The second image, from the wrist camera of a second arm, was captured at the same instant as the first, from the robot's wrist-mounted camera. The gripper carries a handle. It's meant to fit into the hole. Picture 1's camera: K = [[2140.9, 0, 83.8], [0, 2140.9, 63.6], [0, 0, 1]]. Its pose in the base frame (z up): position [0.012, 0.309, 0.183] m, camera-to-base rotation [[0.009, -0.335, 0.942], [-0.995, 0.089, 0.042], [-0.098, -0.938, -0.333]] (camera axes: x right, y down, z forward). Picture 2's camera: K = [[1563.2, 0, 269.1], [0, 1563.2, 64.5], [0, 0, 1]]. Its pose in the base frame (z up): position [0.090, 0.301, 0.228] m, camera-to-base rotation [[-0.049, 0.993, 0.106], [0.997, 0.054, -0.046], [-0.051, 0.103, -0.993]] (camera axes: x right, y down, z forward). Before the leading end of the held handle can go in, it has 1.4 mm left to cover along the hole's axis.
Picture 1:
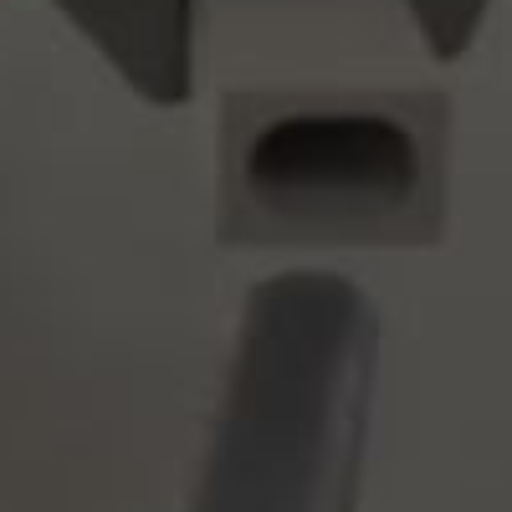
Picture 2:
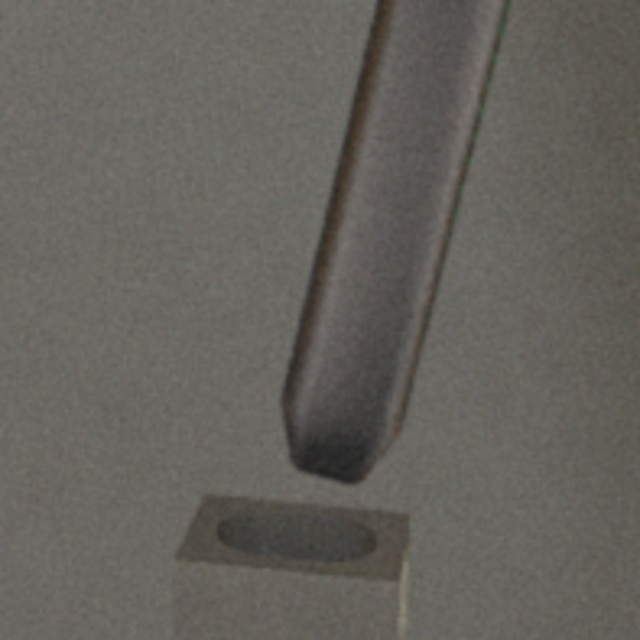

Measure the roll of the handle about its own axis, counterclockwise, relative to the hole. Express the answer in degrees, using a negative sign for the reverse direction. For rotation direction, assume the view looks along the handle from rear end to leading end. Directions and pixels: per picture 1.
0

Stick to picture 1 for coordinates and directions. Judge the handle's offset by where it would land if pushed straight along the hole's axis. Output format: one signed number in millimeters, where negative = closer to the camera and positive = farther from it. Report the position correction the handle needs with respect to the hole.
-7

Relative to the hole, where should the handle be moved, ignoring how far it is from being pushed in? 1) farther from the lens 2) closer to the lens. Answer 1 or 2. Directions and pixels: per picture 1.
2

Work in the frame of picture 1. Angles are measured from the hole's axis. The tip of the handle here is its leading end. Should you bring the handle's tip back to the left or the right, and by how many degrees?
The left, 11°

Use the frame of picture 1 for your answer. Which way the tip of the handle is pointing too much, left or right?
It points too much to the right.
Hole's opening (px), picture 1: (332, 168)
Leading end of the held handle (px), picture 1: (314, 290)
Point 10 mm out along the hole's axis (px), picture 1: (352, 232)
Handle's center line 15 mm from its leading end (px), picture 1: (289, 408)
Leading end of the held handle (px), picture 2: (326, 470)
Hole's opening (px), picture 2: (296, 535)
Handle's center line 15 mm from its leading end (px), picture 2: (379, 260)
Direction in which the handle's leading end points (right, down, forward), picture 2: [-0.23, 0.96, 0.14]
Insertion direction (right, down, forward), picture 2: [-0.04, 0.99, 0.13]
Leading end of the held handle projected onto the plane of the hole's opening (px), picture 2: (325, 491)
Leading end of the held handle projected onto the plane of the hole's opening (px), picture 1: (312, 281)

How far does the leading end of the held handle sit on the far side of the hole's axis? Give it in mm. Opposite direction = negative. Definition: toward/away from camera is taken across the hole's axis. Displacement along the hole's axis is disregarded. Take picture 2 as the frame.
7

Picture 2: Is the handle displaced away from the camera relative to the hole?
Yes
